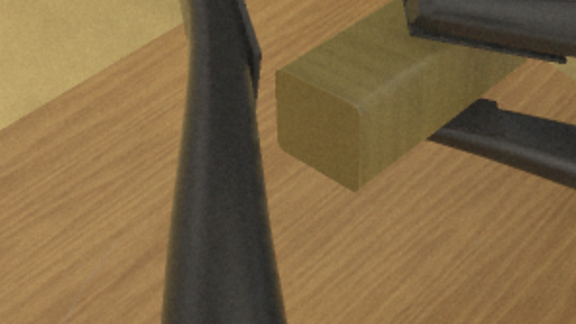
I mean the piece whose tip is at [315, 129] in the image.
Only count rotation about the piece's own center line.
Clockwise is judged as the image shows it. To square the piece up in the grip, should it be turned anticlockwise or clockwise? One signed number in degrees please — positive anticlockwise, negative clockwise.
-23

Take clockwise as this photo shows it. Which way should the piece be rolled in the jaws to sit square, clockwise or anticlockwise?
Clockwise
